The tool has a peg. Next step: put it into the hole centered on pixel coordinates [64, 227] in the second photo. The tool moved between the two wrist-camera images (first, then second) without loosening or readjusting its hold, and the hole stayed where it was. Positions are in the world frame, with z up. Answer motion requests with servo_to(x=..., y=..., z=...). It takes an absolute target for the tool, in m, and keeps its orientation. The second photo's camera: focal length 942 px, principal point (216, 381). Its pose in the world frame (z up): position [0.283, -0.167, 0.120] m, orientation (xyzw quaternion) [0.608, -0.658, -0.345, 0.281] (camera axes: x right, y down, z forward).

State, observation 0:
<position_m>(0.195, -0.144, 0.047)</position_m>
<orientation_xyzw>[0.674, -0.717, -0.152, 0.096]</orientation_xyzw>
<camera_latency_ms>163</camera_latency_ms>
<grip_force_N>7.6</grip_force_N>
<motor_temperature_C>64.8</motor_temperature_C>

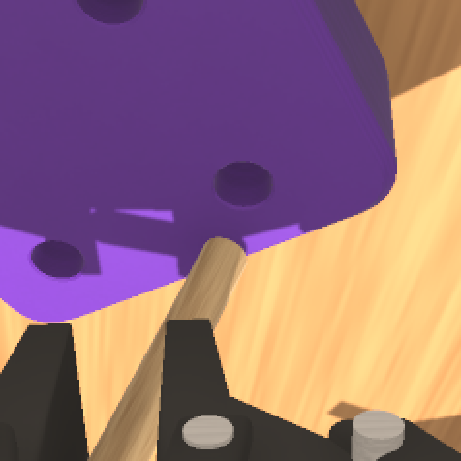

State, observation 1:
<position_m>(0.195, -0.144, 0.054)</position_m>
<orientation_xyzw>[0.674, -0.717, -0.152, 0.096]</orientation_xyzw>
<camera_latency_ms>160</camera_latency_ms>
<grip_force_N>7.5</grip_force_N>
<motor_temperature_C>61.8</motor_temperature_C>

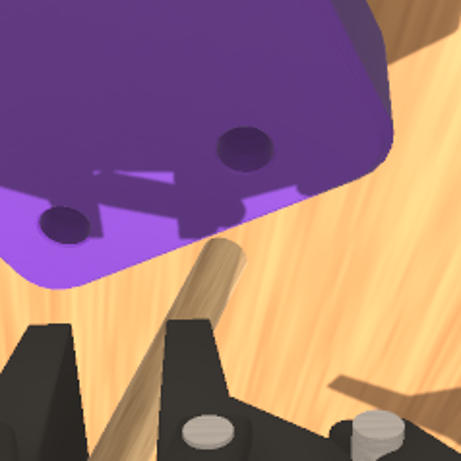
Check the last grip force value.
7.5 N

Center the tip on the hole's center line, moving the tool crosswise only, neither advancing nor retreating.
servo_to(x=0.194, y=-0.120, z=0.054)
